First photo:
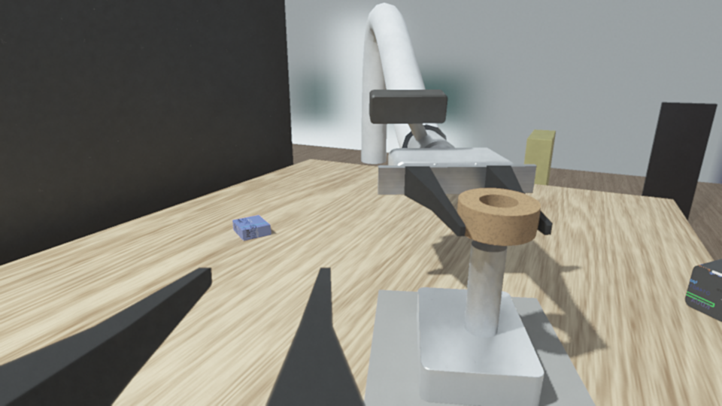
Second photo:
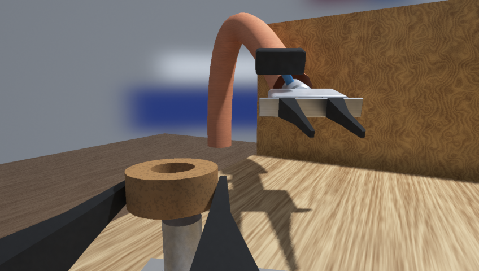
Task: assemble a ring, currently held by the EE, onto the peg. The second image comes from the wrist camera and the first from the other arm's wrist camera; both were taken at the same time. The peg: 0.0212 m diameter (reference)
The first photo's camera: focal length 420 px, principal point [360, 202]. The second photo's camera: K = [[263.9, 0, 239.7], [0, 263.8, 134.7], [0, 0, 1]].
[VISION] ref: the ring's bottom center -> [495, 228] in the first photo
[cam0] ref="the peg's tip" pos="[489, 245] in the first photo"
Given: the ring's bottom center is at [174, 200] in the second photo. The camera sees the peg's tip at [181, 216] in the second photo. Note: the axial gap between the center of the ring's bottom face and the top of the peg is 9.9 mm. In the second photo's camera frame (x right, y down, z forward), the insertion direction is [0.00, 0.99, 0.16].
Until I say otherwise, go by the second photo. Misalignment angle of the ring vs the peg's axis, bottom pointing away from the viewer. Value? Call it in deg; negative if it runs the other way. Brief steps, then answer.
If it were straight, the ring would be seen about 67° from end-on
It's seen about 70° from end-on
Its upper end leans 70 - 67 = 3° away from the viewer, so its bottom points toward the viewer
So: -3
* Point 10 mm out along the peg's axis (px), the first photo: [490, 229]
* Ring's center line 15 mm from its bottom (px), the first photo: [497, 205]
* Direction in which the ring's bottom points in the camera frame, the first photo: [0.00, 0.94, 0.35]
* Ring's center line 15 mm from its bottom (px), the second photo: [173, 173]
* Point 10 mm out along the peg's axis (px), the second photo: [181, 199]
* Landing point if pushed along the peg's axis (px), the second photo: [174, 218]
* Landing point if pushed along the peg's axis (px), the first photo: [493, 243]
